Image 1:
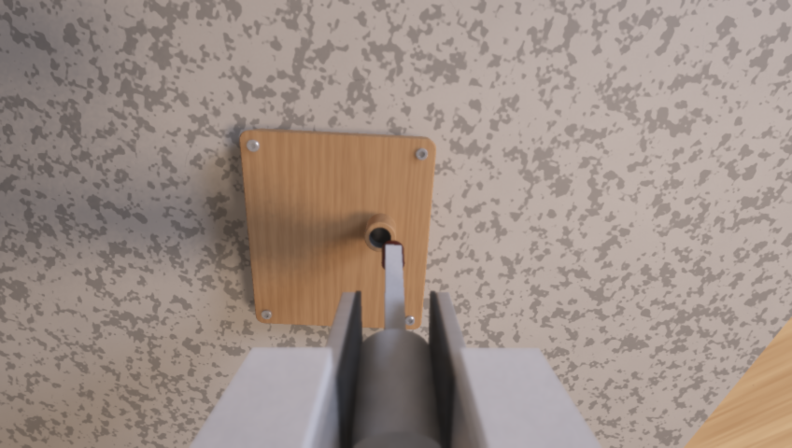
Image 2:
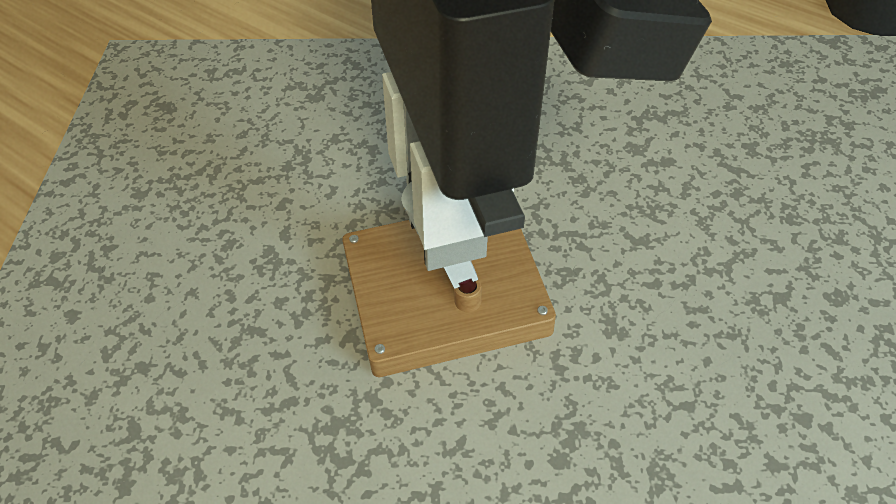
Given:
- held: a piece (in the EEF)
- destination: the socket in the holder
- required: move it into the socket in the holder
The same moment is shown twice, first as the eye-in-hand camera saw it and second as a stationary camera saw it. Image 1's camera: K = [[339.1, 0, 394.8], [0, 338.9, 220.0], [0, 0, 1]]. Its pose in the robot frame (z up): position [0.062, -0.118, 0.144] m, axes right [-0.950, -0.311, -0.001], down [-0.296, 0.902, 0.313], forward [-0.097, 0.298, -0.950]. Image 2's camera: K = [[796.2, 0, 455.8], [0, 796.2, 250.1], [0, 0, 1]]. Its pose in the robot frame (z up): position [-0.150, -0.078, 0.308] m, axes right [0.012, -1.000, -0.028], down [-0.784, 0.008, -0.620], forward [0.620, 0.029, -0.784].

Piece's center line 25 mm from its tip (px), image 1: [393, 299]
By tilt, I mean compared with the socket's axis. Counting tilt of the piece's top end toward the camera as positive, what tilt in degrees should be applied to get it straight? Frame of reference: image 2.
-5°
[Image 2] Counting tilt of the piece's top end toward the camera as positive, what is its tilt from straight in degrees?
5°
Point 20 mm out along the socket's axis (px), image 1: [377, 260]
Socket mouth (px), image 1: [380, 237]
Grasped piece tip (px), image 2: [467, 285]
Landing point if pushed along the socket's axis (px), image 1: [392, 241]
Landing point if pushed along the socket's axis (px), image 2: [467, 295]
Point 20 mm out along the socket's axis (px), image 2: [466, 257]
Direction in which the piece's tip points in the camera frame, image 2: [0.25, 0.53, 0.81]
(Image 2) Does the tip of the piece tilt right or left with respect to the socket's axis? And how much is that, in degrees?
13° right
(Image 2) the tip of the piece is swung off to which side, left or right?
right
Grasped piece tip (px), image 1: [392, 248]
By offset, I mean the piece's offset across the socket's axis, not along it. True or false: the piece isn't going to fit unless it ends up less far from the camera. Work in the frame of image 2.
False
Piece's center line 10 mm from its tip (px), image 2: [462, 273]
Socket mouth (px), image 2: [467, 285]
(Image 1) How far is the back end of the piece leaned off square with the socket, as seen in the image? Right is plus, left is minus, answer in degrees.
2°
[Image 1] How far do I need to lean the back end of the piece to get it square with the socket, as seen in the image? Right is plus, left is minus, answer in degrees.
-2°
